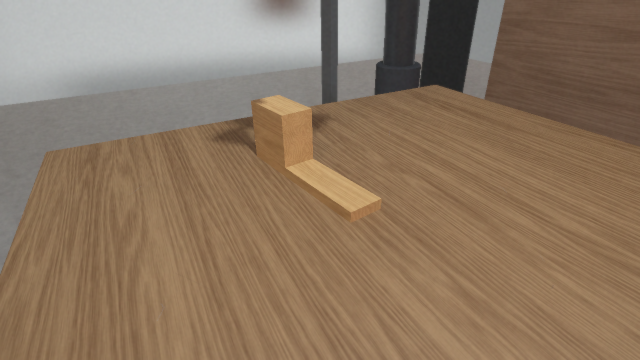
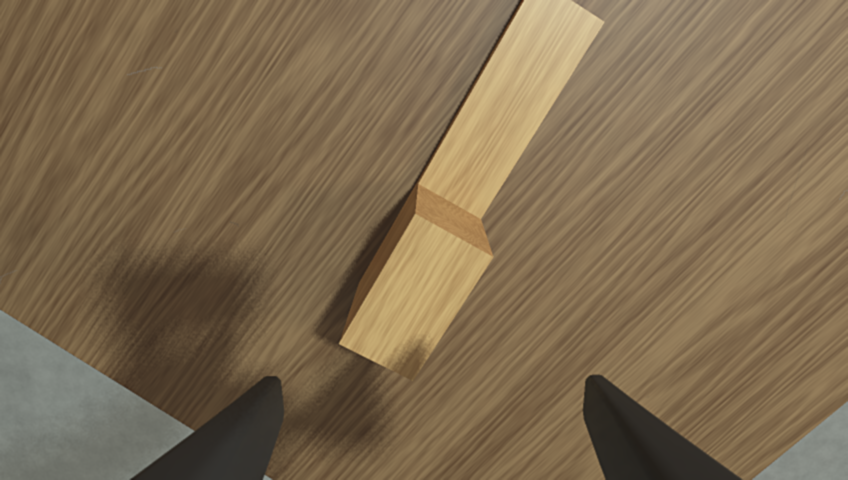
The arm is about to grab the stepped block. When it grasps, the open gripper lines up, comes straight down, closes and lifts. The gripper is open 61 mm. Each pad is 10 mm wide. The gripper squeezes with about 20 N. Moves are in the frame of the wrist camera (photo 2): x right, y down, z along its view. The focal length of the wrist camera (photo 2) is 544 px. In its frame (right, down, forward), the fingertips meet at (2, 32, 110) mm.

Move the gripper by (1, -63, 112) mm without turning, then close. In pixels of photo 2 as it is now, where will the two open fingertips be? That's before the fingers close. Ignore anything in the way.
(355, 163) and (504, 162)

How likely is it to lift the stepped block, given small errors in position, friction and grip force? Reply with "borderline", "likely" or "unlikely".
unlikely

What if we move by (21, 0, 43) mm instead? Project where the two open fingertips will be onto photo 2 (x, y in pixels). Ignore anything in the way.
(396, 352) and (613, 351)

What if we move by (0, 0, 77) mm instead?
(340, 333) and (518, 332)
